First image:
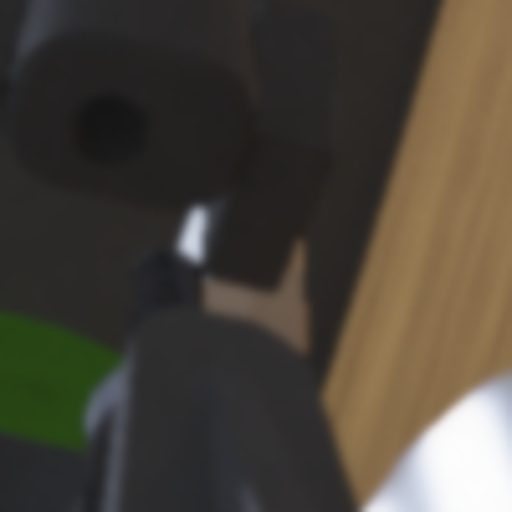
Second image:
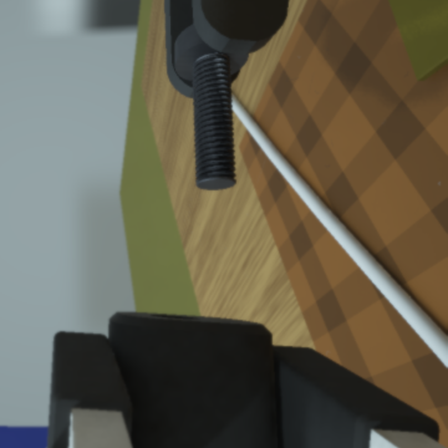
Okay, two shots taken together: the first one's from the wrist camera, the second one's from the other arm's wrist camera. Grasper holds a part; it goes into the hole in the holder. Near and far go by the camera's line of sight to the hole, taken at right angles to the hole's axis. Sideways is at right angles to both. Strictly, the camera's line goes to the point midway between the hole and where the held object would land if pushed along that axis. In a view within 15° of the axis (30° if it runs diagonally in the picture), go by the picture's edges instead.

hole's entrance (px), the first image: (109, 130)
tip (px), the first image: (167, 277)
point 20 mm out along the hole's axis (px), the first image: (100, 246)
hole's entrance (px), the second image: (175, 316)
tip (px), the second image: (215, 185)
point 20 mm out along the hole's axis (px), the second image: (174, 186)
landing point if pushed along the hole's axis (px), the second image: (218, 320)
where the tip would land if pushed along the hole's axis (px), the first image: (169, 158)
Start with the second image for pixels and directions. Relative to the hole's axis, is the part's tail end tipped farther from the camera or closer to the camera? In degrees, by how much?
farther, 3°
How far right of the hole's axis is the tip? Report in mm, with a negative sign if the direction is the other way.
6.0
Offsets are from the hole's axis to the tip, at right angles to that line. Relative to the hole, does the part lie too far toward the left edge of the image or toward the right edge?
It lies too far toward the right edge.
